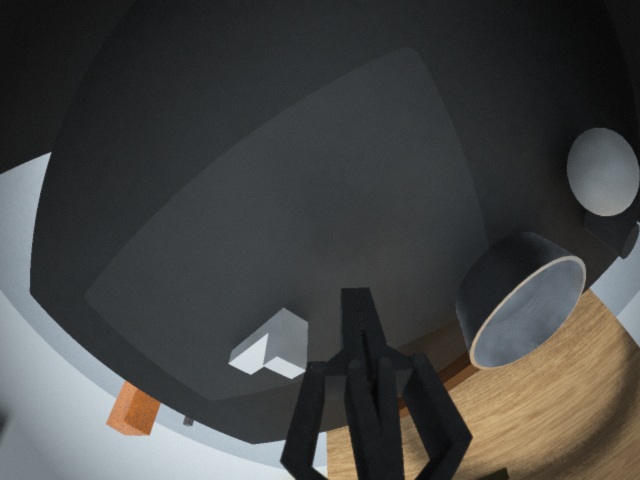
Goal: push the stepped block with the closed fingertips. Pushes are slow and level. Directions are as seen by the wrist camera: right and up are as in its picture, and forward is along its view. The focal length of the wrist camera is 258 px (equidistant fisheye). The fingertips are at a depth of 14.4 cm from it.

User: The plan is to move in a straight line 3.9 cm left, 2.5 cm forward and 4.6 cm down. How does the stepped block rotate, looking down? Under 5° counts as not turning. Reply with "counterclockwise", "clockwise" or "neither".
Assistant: neither

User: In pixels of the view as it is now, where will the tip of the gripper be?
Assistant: (292, 356)

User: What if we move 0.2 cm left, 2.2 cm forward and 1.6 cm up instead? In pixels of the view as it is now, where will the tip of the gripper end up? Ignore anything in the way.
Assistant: (346, 270)

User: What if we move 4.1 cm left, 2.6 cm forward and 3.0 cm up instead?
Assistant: (288, 249)

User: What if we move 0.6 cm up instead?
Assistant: (354, 292)

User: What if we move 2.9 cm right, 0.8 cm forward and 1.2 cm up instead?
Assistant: (398, 279)
